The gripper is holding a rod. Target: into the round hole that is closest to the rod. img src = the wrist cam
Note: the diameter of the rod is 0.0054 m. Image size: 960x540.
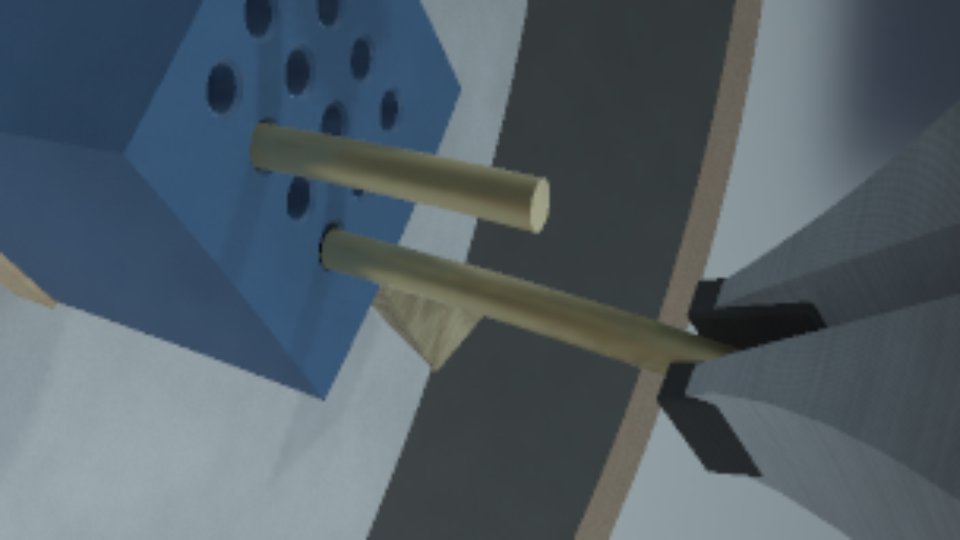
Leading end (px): (331, 248)
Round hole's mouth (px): (332, 245)
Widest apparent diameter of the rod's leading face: 41 px
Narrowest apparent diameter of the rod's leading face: 20 px
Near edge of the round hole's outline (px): (322, 242)
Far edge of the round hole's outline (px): (342, 247)

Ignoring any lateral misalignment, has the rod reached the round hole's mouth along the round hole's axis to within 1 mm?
Yes
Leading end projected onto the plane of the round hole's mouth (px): (331, 248)

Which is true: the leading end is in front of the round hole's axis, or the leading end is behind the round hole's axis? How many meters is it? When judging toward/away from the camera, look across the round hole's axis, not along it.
0.0003 m in front
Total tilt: 0°
